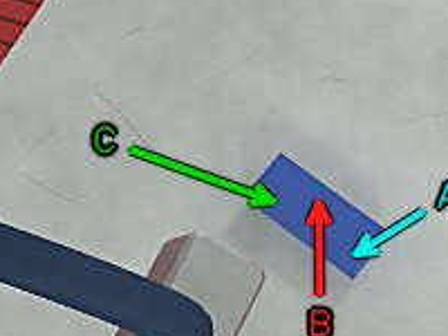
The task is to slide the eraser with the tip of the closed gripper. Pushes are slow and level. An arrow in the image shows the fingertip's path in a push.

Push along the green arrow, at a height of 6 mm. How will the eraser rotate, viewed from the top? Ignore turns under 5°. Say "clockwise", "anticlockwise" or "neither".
neither
